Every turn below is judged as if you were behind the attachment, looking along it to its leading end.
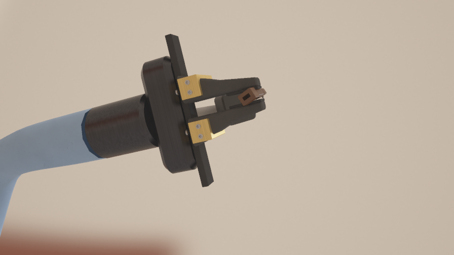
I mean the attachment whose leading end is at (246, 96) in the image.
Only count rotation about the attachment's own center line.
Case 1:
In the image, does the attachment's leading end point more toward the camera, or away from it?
Toward

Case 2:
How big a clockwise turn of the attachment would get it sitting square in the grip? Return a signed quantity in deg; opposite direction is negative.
-21
